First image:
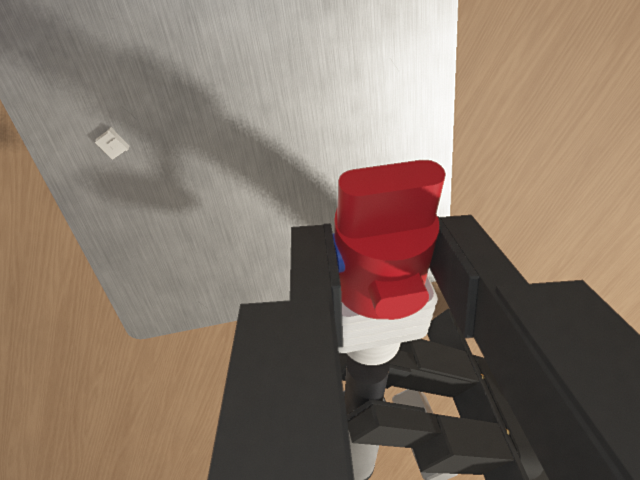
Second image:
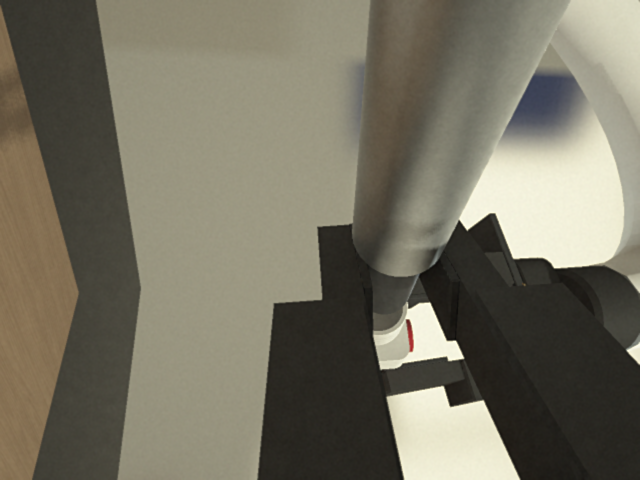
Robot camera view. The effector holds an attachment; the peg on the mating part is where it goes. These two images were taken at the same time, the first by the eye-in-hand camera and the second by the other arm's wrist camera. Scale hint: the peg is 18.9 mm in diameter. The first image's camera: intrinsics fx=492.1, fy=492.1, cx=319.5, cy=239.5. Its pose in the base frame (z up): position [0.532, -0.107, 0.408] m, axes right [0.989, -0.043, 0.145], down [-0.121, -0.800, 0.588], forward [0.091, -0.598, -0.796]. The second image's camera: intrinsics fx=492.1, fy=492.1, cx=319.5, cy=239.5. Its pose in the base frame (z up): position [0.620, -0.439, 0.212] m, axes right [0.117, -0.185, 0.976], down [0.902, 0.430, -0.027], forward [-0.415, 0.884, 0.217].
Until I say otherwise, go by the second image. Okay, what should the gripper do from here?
It's lined up and straight, so push it straight on.
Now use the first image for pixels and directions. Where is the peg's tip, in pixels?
(368, 364)
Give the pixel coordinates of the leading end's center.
(370, 337)
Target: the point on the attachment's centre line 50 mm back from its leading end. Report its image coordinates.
(380, 261)
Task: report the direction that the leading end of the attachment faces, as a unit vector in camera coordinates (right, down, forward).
[0.01, 0.65, 0.76]
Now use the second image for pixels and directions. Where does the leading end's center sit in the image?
(377, 305)
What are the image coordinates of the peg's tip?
(383, 288)
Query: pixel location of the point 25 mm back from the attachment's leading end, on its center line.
(373, 322)
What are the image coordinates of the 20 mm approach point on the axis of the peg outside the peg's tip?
(378, 305)
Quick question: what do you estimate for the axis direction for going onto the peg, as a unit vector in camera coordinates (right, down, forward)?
[-0.03, -0.41, -0.91]
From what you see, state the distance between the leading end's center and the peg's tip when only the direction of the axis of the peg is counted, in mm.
22.8 mm
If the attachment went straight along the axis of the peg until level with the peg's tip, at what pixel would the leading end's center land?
(382, 287)
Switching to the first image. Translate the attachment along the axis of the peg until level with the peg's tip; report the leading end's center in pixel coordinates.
(366, 364)
